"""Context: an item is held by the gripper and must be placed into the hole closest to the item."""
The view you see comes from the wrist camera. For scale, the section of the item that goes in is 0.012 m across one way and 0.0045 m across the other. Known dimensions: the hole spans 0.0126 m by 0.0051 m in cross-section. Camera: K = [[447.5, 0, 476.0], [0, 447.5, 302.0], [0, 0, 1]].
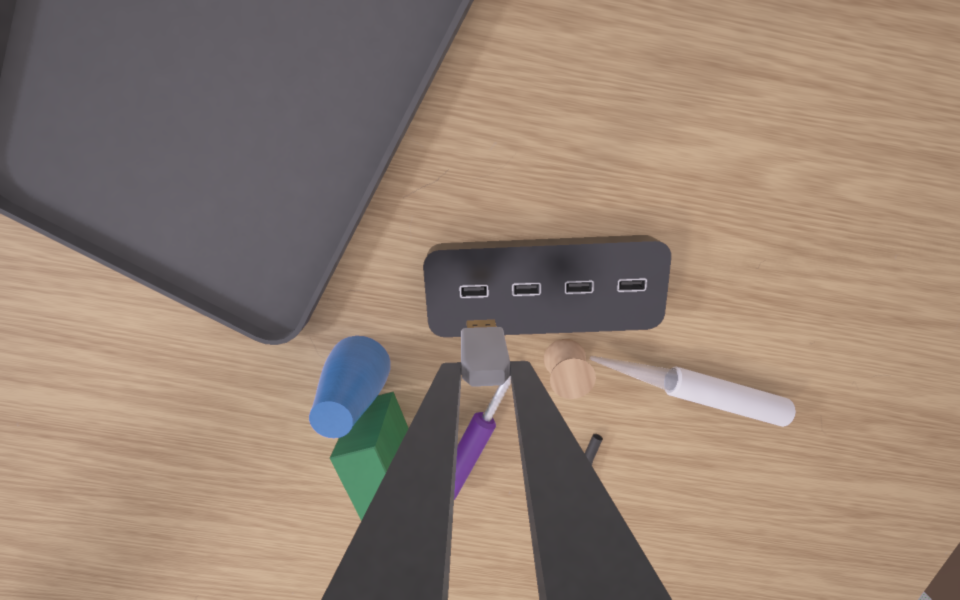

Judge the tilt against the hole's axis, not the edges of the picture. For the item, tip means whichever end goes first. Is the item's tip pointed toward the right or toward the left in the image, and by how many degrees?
Toward the left, 2°
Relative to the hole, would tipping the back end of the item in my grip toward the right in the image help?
No
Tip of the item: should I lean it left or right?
Right.
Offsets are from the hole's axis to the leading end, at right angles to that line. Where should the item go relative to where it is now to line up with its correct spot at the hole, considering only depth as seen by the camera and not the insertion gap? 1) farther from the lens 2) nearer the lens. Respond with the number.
2
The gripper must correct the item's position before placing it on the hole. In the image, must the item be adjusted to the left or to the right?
To the left
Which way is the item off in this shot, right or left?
It's off to the right.
